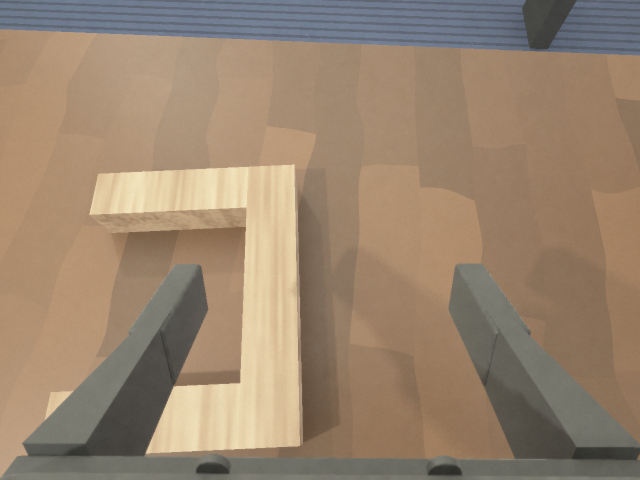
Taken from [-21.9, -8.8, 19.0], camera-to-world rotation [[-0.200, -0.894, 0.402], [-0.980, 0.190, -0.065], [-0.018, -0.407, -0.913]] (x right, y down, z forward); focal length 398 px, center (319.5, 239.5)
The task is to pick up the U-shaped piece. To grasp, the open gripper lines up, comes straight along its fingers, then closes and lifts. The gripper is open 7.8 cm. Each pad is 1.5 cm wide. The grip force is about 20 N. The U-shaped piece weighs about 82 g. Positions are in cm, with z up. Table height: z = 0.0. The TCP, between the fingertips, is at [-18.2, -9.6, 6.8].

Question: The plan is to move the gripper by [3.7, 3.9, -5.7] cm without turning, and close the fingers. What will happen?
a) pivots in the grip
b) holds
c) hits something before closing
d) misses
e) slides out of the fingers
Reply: b
